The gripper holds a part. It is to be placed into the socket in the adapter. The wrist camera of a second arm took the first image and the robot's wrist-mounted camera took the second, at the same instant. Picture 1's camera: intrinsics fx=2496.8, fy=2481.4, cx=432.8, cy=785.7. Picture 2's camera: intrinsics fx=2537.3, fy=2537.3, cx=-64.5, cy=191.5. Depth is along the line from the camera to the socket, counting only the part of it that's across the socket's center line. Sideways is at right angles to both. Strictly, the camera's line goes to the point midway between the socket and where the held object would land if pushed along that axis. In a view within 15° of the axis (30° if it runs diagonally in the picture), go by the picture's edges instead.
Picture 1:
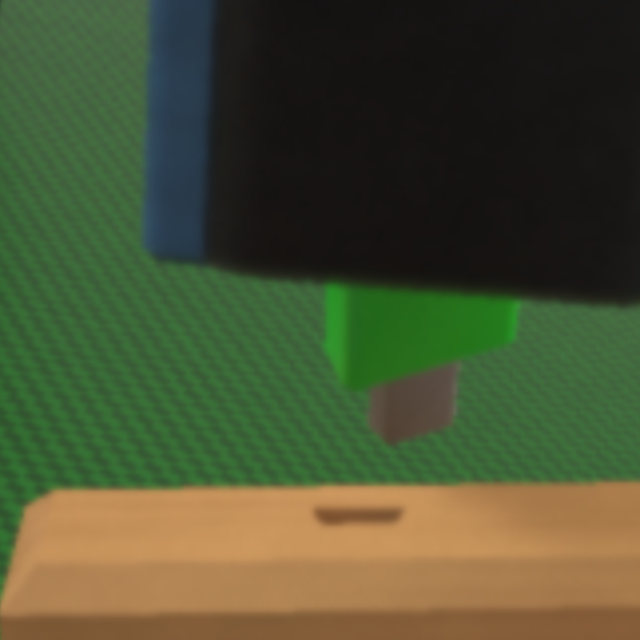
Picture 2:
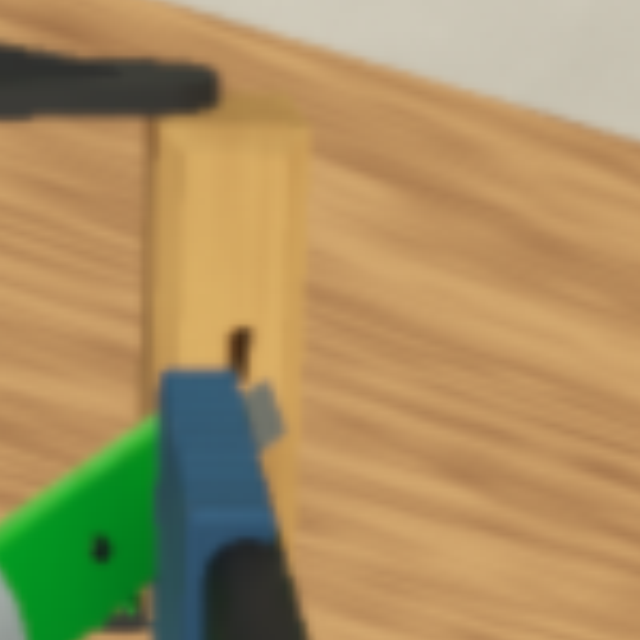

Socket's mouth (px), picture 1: [358, 515]
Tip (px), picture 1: [414, 424]
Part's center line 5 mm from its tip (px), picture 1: [418, 365]
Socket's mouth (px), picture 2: [239, 354]
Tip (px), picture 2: [269, 406]
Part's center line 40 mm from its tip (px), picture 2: [11, 603]
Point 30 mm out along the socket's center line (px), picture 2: [290, 487]
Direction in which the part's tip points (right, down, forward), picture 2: [0.51, -0.23, 0.83]
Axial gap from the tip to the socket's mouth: 4.1 mm
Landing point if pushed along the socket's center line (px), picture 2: [263, 390]
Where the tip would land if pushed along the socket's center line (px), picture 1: [415, 497]
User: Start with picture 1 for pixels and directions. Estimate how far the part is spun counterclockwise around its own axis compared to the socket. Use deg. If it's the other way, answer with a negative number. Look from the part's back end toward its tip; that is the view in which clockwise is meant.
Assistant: +22
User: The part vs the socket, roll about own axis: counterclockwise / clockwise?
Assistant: Counterclockwise
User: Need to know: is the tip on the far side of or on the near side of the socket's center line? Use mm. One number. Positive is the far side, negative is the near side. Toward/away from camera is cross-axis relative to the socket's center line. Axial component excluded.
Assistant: +1.9
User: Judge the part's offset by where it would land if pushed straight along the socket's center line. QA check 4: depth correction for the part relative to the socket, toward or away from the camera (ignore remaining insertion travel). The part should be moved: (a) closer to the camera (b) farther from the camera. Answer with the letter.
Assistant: a
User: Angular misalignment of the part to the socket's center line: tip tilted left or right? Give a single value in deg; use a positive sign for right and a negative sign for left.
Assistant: -2
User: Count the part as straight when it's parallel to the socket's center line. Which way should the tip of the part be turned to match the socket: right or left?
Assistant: Right
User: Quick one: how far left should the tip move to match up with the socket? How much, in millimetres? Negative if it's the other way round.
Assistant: +2.9
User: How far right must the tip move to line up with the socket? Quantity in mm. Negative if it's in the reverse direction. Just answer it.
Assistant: -2.9
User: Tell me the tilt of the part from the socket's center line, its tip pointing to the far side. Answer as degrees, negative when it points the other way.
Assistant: +30
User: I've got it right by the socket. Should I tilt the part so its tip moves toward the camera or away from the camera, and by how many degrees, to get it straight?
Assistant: Tip toward the camera, 30°
